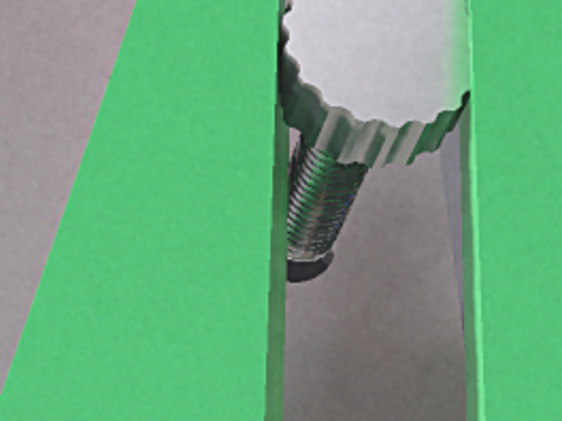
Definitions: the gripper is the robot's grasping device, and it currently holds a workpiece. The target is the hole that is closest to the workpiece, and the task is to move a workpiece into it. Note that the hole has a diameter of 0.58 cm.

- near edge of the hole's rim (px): (297, 282)
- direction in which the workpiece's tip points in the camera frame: [-0.23, 0.50, 0.83]
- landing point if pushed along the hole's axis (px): (304, 298)
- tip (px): (300, 231)

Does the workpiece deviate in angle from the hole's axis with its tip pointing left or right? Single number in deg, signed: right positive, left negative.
-13

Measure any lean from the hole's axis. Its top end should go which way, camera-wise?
Away from the camera.

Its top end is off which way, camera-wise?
Toward the camera.
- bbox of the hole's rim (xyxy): [256, 213, 335, 282]
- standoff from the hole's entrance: 9.7 mm

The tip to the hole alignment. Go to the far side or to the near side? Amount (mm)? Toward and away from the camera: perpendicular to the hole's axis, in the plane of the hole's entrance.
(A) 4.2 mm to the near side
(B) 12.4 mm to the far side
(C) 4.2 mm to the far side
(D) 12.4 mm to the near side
C

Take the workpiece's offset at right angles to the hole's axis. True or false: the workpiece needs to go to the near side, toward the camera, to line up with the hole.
False
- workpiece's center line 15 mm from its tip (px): (350, 117)
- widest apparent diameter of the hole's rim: 79 px
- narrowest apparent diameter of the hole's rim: 69 px
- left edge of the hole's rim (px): (256, 250)
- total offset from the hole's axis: 4.2 mm
